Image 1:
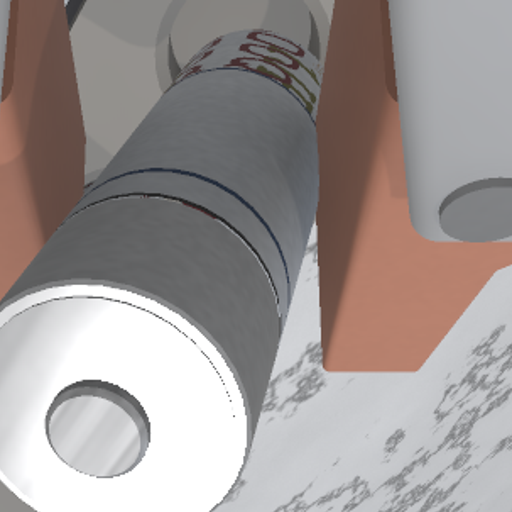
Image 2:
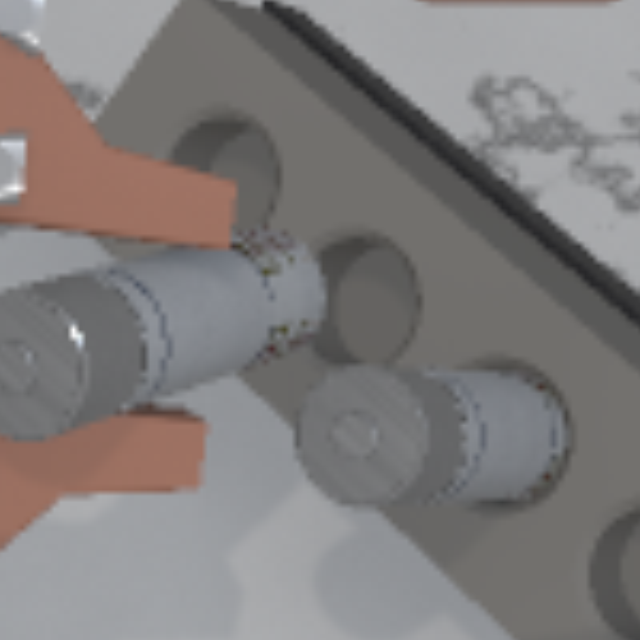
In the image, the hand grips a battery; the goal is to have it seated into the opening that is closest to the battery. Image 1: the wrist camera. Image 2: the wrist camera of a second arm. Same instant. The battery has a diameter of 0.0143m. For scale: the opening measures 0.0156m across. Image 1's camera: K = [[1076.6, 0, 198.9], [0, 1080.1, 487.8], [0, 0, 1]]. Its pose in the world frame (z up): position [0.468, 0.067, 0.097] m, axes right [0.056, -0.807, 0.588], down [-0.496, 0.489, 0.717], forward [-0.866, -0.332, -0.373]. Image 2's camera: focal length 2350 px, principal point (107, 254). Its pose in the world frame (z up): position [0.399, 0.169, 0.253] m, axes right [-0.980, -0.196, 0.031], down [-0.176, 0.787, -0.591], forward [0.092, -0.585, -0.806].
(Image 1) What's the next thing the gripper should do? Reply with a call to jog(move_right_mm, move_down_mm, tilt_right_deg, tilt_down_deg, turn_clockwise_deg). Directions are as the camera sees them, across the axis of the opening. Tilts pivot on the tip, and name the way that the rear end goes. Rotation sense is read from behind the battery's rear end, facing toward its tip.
jog(-0.2, 0.1, 11, 0, 0)
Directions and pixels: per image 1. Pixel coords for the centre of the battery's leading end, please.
(254, 118)
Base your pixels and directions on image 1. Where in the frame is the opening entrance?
(244, 58)
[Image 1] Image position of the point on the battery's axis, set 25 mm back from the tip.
(199, 227)
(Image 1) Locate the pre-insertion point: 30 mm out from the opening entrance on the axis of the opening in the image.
(257, 151)
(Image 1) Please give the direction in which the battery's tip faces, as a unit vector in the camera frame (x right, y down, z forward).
[0.19, -0.56, 0.80]
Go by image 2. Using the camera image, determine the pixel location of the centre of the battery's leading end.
(268, 292)
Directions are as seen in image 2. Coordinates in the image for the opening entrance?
(349, 303)
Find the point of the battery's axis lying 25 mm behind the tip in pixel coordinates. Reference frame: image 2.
(154, 326)
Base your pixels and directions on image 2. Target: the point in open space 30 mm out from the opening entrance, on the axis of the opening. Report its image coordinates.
(231, 289)
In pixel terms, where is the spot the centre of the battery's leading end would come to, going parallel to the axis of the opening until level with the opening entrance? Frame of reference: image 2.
(349, 301)
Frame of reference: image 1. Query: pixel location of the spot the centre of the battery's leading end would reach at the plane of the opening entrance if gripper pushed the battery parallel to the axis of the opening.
(245, 57)
